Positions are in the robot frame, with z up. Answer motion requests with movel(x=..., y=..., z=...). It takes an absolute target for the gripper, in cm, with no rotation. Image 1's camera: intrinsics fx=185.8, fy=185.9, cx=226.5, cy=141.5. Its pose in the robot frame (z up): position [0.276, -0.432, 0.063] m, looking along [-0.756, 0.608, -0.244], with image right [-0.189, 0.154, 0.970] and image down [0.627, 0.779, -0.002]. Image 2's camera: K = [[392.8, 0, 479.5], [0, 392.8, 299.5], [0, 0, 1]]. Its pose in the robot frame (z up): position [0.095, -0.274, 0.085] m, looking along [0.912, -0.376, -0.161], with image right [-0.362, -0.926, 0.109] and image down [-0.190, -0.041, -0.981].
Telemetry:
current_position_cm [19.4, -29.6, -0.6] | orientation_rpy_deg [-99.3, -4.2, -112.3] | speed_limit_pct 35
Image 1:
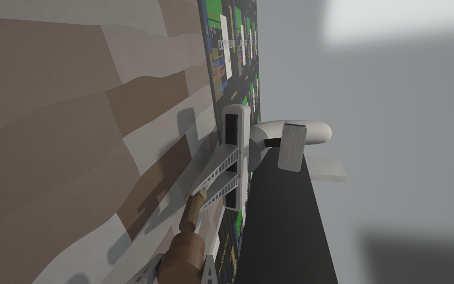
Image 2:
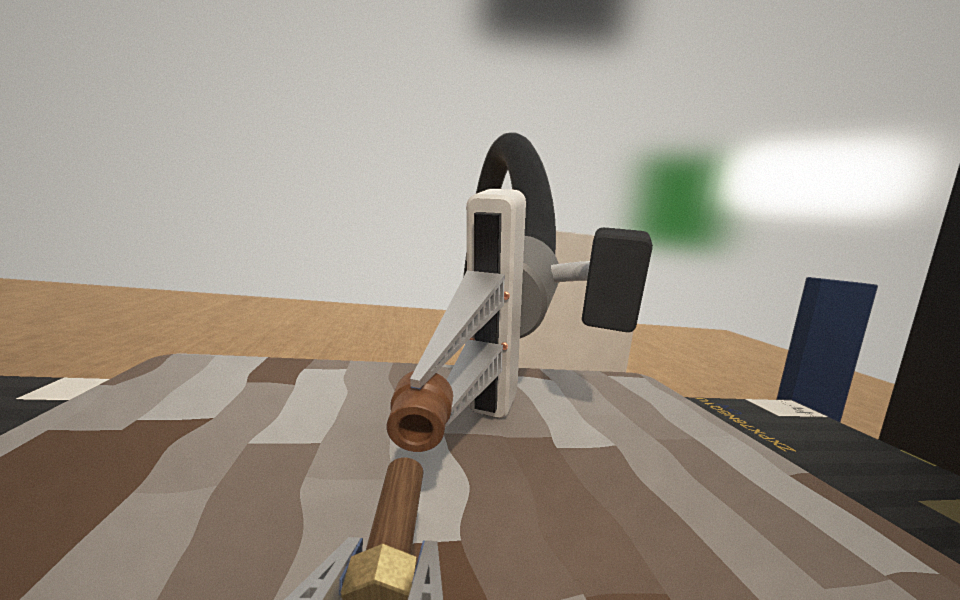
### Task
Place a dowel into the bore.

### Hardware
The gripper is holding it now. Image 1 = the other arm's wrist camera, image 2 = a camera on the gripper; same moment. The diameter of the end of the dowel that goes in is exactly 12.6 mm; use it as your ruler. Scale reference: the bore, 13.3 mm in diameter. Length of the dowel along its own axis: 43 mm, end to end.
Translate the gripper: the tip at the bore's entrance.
movel(x=20.8, y=-30.2, z=0.2)
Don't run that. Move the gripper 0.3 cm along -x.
movel(x=19.1, y=-29.6, z=-0.6)
